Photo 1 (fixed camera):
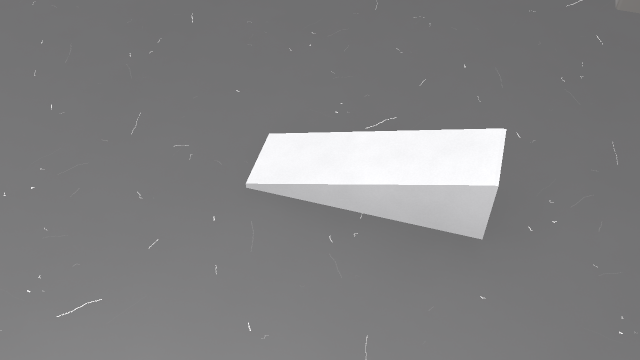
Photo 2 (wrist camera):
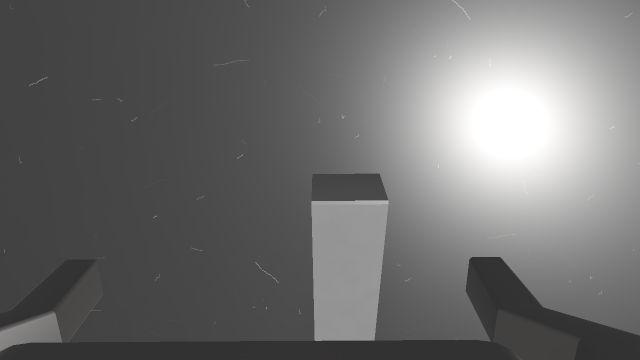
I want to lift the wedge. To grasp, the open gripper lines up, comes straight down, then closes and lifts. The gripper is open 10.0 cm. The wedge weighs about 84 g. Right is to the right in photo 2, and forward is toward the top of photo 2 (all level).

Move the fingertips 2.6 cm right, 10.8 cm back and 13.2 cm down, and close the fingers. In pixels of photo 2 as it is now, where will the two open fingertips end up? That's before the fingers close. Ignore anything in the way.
(263, 313) and (429, 312)

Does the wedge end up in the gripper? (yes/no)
yes

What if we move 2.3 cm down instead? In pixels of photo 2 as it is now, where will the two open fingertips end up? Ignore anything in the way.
(130, 238) and (447, 237)

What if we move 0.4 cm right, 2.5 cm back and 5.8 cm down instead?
(182, 252) and (430, 251)

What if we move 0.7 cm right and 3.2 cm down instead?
(163, 225) and (462, 223)
